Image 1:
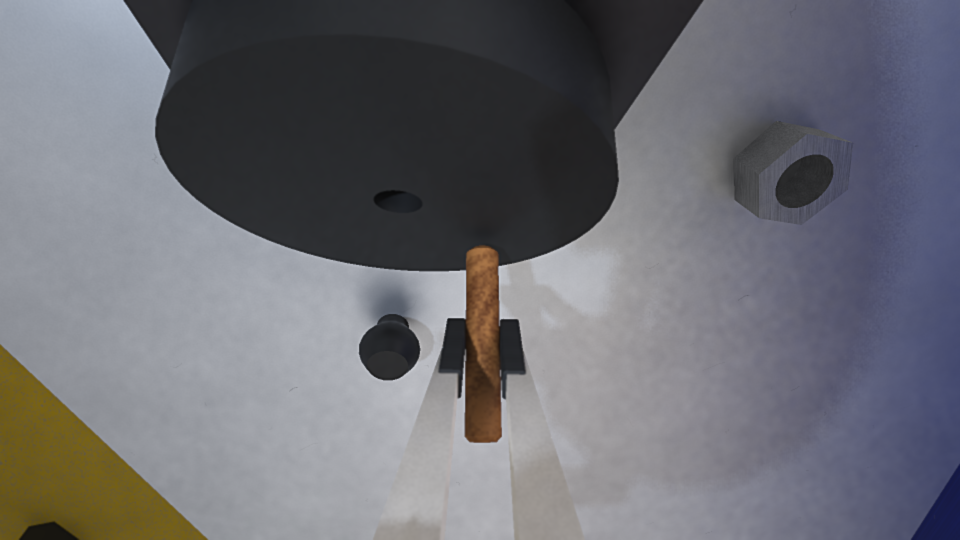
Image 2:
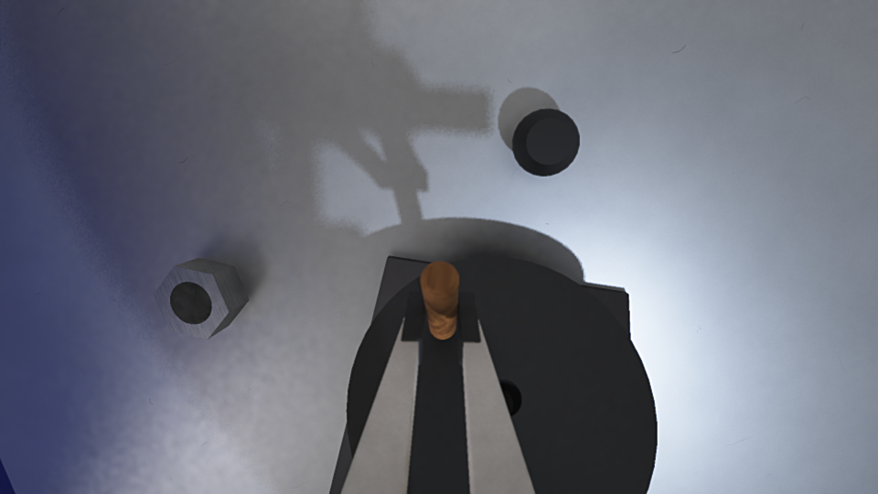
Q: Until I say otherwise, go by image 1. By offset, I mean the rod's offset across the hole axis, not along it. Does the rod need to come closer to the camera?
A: Yes.

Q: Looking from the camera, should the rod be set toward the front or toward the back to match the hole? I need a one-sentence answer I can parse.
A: It should be set toward the front.

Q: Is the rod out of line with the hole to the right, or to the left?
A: right

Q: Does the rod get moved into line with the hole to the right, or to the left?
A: left

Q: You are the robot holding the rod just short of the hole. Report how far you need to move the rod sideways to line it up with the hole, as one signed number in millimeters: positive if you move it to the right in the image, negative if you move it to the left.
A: -28.0 mm

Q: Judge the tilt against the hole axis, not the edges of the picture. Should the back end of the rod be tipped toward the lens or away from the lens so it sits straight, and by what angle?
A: Away from the lens, 3°

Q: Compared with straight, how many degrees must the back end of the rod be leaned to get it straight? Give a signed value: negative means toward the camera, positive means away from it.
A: +3°

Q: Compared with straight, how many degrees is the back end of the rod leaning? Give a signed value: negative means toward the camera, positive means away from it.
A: -3°
